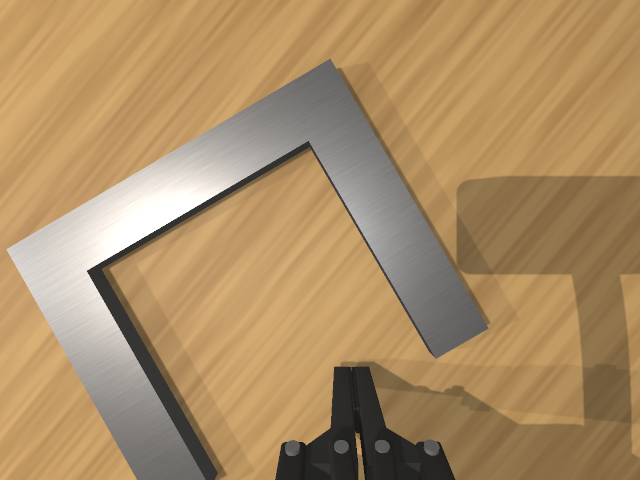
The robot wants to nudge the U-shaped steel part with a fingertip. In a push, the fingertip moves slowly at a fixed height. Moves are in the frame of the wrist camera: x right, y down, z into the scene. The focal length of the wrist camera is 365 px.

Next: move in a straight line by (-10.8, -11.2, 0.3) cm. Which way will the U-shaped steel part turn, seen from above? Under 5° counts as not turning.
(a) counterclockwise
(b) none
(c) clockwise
b
